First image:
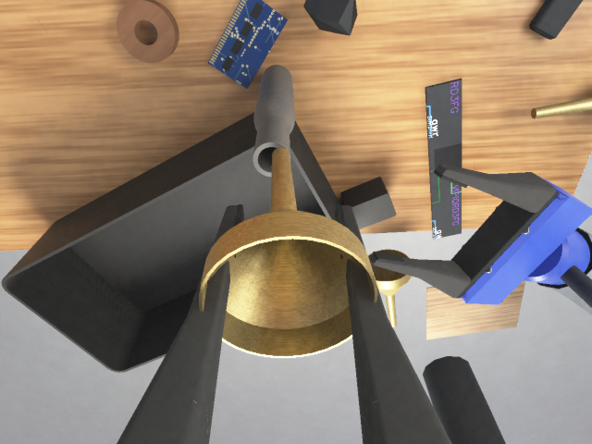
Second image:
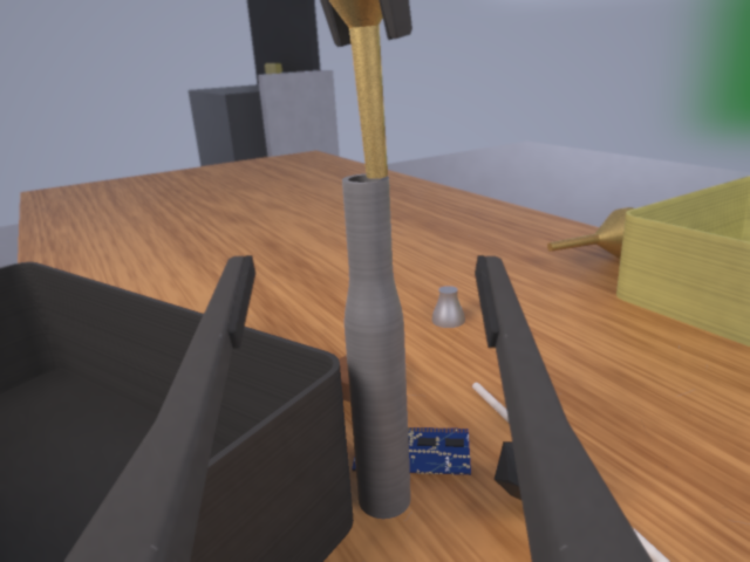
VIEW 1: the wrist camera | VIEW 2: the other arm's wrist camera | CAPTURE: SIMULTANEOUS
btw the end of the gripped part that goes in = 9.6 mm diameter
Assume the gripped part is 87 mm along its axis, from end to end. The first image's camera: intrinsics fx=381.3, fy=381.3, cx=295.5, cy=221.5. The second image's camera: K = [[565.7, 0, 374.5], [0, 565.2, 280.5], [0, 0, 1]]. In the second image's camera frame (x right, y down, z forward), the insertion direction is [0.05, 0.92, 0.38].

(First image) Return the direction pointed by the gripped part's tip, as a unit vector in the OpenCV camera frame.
[-0.06, -0.60, 0.80]

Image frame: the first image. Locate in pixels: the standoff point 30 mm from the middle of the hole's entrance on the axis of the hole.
(269, 192)

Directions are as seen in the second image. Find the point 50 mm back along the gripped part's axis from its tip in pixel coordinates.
(363, 21)

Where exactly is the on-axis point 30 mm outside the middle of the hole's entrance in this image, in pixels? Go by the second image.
(360, 90)

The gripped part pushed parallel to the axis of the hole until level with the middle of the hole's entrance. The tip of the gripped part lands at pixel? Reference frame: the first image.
(280, 154)

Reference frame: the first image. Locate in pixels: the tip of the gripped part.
(280, 155)

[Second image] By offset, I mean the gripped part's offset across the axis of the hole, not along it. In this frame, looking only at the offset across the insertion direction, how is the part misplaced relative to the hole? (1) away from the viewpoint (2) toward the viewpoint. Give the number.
2

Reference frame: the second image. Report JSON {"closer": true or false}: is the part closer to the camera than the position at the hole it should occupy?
{"closer": true}

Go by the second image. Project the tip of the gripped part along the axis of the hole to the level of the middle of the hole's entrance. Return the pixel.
(377, 179)

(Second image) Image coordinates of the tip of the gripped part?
(377, 175)

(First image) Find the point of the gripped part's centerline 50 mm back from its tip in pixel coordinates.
(284, 222)

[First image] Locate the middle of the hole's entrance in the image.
(271, 160)

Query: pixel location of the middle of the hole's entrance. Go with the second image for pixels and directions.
(365, 178)

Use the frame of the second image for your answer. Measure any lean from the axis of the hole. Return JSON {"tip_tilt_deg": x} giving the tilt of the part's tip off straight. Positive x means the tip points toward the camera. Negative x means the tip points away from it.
{"tip_tilt_deg": -3}

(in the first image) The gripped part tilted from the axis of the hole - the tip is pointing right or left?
left

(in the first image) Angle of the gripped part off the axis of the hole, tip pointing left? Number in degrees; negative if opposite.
+2
